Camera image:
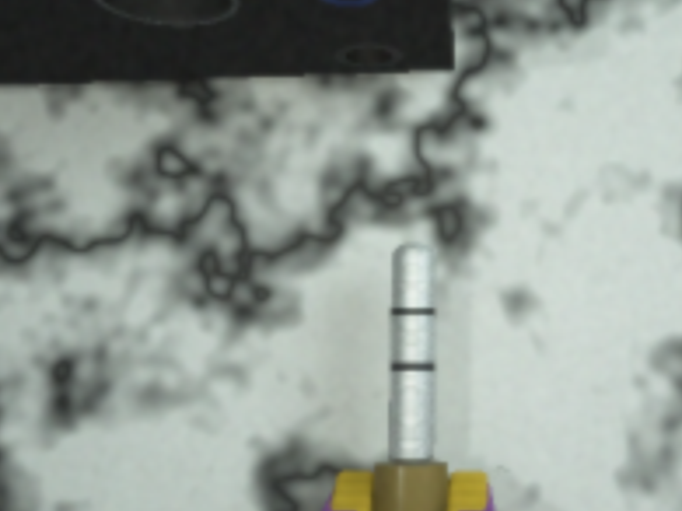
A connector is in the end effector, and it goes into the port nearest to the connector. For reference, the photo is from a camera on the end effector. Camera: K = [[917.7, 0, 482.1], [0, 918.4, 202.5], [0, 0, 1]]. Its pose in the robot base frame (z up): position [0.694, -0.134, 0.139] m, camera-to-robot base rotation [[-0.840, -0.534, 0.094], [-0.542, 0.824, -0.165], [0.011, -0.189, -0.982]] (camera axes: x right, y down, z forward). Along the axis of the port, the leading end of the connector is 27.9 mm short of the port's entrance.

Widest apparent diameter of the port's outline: 47 px
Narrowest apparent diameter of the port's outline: 16 px
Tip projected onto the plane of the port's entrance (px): (409, 59)
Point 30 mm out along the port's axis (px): (372, 259)
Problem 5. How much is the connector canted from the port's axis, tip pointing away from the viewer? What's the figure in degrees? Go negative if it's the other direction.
0
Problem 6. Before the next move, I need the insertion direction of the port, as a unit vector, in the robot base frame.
[0.57, -0.82, 0.00]
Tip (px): (414, 245)
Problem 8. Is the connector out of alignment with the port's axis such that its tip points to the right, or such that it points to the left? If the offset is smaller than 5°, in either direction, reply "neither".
neither
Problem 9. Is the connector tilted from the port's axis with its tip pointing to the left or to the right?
Right
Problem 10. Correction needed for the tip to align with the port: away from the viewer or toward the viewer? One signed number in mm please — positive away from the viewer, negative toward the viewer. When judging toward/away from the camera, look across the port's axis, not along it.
-1.7
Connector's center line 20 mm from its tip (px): (412, 388)
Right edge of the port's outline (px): (392, 55)
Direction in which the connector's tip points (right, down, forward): [0.00, -0.98, 0.19]
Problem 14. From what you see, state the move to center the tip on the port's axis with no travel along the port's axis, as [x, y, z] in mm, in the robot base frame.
[4.7, 3.3, 2.2]
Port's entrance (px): (369, 55)
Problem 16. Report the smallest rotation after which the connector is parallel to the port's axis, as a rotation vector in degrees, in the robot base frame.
[0, 0, 2]
